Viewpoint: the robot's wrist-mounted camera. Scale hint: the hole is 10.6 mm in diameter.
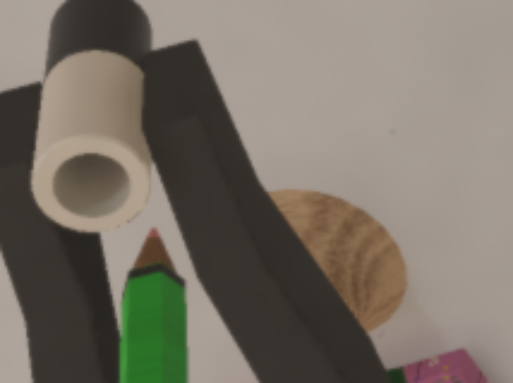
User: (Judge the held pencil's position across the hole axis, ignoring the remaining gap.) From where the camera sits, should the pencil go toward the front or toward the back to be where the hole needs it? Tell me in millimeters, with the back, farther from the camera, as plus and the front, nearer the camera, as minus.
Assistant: +1.2 mm

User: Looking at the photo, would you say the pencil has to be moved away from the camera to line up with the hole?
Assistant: Yes

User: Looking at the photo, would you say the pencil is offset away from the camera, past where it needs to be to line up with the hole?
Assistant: No

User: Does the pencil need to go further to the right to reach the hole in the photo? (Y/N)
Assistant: N
